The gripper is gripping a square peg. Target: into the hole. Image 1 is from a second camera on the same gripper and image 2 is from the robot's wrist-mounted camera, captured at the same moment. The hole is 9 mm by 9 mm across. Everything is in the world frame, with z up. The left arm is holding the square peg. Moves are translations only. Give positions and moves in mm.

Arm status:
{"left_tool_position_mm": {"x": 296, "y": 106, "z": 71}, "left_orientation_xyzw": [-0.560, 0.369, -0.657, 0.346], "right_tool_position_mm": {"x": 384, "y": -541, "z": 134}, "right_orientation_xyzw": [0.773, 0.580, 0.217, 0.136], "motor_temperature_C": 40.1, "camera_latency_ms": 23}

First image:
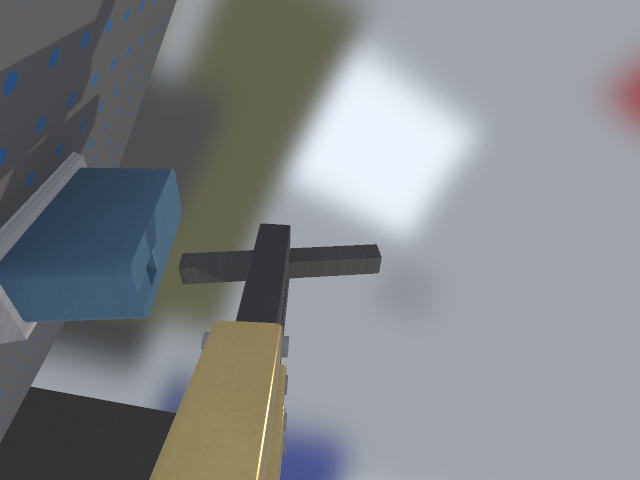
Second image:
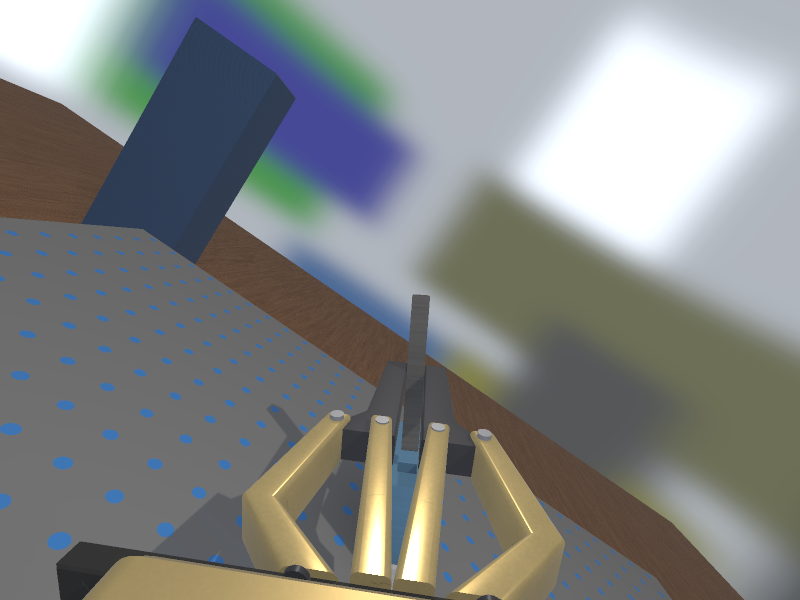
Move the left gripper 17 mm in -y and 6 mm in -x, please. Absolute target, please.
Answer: {"x": 290, "y": 89, "z": 71}
